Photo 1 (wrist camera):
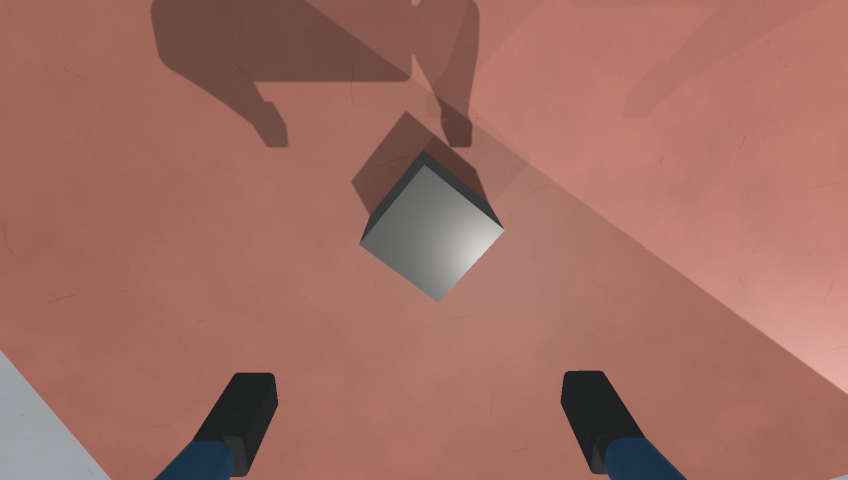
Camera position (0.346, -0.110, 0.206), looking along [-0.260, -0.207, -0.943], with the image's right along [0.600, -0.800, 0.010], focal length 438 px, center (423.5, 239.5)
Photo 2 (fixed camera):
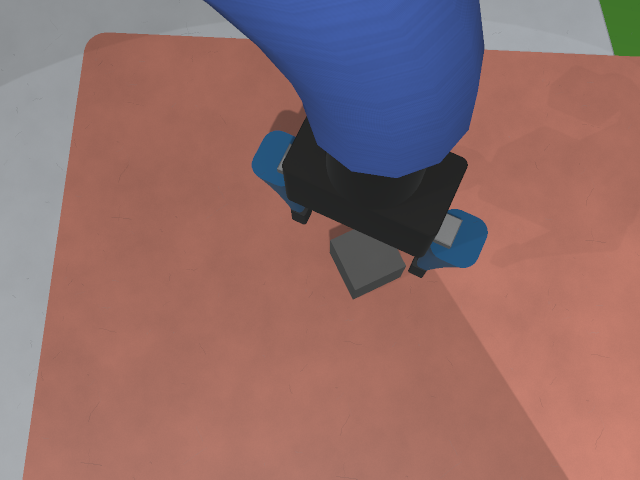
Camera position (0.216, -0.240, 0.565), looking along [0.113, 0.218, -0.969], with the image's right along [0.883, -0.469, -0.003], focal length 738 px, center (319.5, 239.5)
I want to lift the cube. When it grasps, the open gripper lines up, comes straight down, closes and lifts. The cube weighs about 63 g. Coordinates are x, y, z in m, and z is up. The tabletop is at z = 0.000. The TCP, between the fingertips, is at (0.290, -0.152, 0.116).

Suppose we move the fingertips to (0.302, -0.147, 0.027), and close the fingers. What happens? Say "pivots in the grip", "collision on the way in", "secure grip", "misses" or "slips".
secure grip

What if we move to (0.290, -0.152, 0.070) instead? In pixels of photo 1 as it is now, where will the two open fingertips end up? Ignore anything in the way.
(318, 301) and (520, 300)

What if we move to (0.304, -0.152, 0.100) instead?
(323, 315) and (579, 314)
